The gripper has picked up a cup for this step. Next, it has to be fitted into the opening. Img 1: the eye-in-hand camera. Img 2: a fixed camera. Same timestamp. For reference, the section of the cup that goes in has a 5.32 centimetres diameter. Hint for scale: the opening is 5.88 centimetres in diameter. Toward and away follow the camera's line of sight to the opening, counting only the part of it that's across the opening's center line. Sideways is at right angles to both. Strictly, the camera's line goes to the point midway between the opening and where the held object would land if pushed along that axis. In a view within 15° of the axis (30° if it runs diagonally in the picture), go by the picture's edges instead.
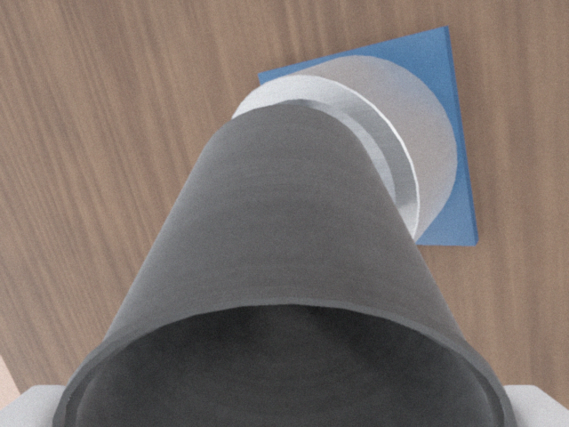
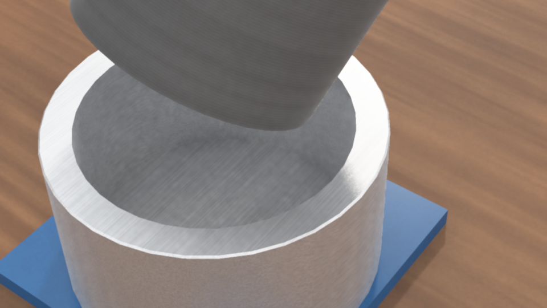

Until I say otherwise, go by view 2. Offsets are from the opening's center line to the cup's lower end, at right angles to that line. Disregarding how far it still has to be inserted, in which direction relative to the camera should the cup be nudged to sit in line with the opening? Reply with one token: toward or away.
toward
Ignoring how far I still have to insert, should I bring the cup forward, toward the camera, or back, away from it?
I should bring it forward.
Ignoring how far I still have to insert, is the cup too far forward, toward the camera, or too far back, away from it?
It's too far back.
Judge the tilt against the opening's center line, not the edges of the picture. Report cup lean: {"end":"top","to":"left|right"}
{"end":"top","to":"right"}
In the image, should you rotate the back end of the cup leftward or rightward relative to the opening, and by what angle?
Leftward, 30°
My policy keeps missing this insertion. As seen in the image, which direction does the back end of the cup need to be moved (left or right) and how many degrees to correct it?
Left, 30 degrees
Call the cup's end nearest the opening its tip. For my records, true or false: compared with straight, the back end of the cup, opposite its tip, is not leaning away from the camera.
False
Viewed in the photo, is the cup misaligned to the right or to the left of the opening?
Left
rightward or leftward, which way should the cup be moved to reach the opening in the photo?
rightward
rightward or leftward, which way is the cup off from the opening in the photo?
leftward
